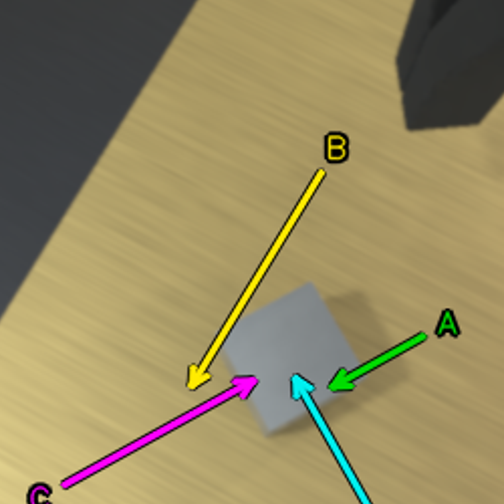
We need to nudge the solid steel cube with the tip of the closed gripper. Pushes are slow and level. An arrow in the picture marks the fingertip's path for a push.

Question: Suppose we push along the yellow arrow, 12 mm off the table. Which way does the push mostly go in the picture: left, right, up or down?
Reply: down

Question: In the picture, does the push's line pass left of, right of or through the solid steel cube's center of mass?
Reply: Left of it

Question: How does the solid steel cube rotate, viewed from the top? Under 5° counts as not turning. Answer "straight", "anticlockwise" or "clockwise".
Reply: anticlockwise
